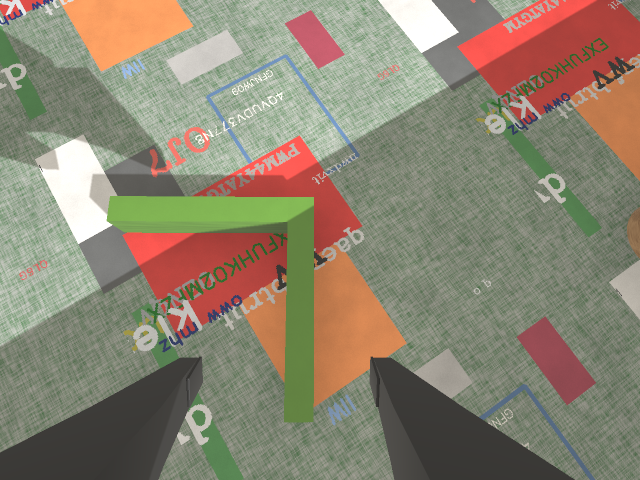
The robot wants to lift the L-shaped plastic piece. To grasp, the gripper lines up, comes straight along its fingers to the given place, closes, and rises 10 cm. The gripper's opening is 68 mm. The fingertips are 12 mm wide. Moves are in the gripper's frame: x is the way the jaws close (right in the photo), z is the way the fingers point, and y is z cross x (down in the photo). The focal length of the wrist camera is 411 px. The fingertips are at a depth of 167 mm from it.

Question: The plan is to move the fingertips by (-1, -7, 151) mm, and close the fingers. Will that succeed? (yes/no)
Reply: yes

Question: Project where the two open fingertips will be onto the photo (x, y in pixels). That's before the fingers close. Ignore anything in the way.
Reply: (253, 264) and (342, 265)

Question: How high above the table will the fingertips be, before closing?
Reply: 32 mm
